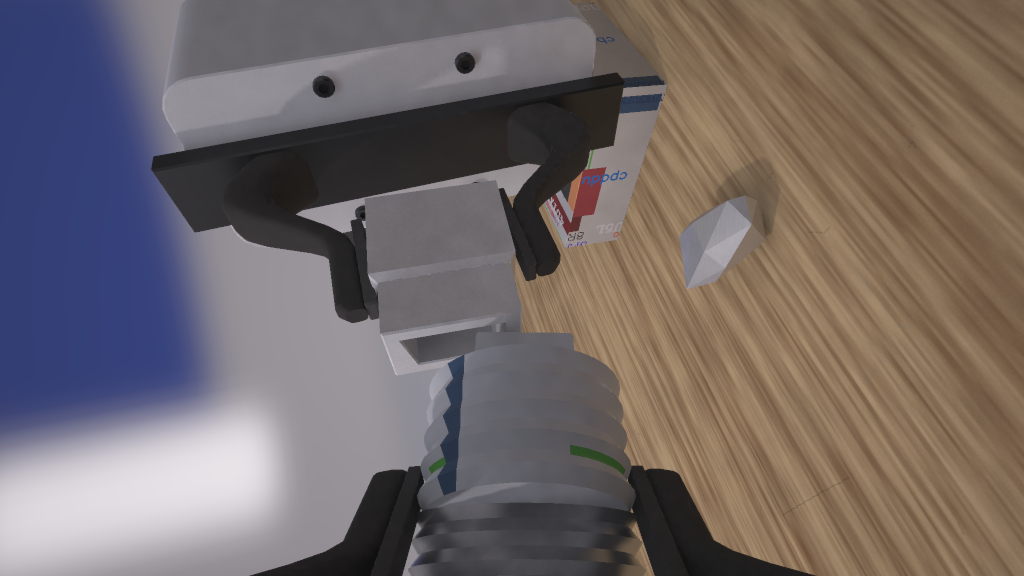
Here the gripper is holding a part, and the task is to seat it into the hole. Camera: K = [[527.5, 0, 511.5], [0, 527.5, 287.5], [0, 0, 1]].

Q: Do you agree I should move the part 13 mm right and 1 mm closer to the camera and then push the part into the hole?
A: Not yet. That move goes the wrong way. Swing the part's tail end 11° right and 3° farther from the camera, pivoting on its tip. Move the part 13 mm left and 1 mm closer to the camera. Then slide it straight in.
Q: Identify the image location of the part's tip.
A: x=523, y=343
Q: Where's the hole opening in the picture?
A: x=456, y=345
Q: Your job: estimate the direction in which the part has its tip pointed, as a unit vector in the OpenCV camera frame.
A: [0.00, -0.77, 0.64]
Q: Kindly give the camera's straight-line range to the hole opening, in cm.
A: 10.7 cm
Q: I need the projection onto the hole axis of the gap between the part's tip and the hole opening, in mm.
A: 2
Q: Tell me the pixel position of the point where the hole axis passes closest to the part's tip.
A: x=457, y=353
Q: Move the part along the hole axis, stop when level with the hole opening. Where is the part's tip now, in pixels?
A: x=521, y=335
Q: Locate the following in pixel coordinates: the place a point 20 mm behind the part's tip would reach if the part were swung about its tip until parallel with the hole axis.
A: x=547, y=436
